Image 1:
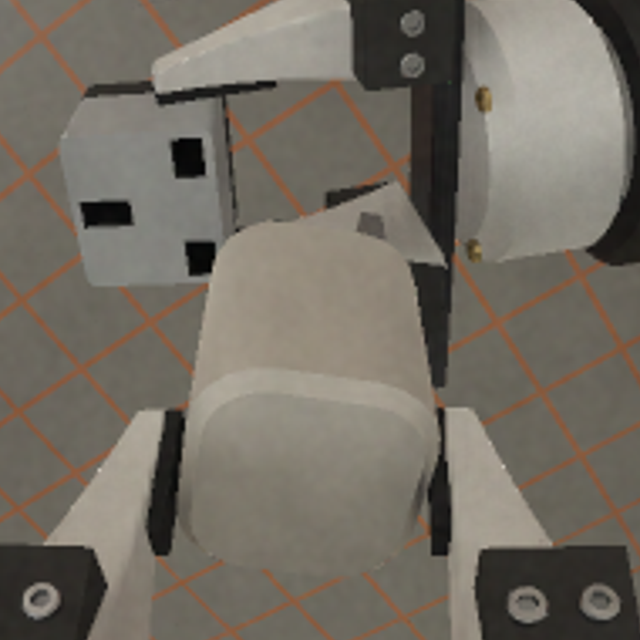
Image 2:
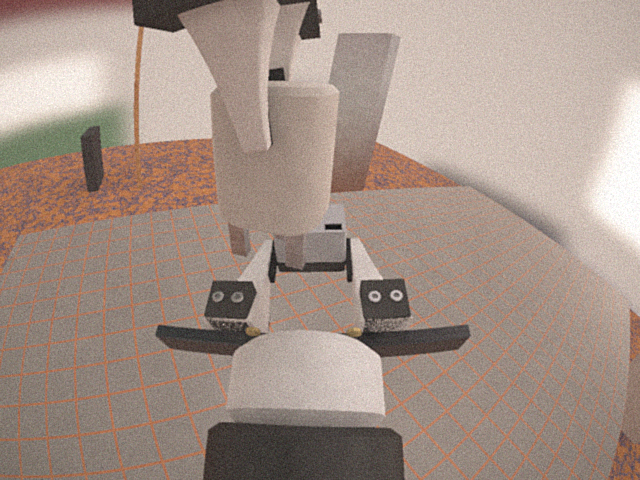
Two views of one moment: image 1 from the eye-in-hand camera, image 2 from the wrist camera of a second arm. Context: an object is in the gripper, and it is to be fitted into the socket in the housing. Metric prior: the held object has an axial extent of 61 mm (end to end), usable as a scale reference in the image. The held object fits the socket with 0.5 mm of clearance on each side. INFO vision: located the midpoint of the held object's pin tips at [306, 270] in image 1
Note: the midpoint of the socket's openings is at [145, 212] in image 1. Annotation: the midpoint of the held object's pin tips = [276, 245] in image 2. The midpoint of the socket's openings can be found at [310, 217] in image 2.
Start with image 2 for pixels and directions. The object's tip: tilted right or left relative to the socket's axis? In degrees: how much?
left, 6°

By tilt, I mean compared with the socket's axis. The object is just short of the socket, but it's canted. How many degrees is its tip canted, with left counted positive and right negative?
+6°

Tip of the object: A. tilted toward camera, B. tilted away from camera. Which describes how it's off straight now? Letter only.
B

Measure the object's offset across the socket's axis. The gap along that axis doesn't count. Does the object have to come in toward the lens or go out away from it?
out

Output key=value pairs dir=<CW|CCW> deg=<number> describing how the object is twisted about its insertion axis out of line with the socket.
dir=CW deg=13

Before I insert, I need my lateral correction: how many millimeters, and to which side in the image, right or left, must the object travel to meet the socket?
16 mm, right

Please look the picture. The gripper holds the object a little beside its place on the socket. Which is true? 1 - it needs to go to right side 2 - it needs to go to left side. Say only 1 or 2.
1
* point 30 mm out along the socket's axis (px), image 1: [115, 310]
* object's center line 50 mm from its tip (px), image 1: [304, 440]
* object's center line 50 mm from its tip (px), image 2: [276, 117]
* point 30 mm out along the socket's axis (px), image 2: [307, 158]
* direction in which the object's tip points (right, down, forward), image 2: [-0.07, 0.83, 0.56]
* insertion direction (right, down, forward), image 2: [0.03, 0.85, 0.53]
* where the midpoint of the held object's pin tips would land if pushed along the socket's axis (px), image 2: [277, 253]
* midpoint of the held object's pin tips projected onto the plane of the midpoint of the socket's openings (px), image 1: [307, 258]
